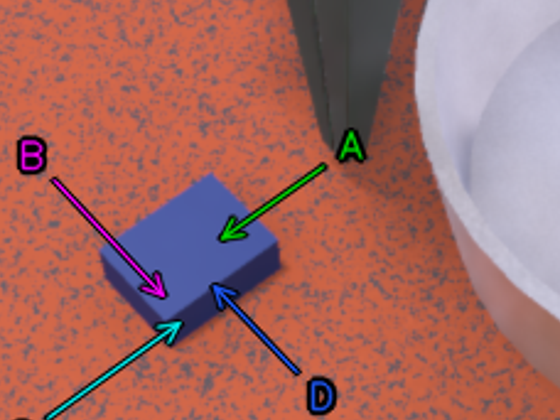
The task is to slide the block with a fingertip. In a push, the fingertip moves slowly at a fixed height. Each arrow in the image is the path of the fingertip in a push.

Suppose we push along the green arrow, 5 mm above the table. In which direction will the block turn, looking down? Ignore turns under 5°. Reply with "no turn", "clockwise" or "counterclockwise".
no turn
